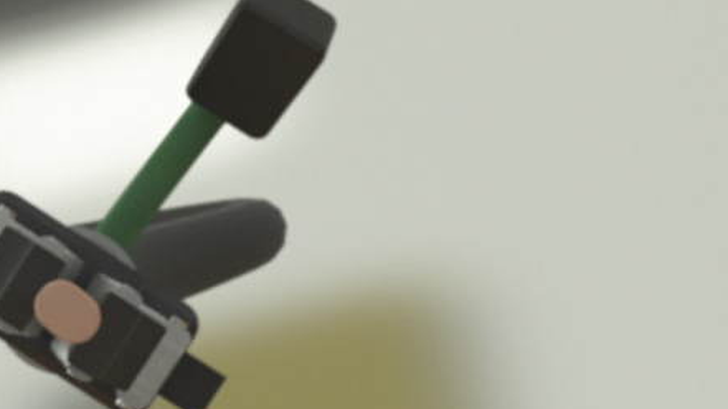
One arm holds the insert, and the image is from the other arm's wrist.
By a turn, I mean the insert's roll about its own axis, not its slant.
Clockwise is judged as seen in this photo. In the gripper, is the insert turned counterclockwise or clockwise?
clockwise
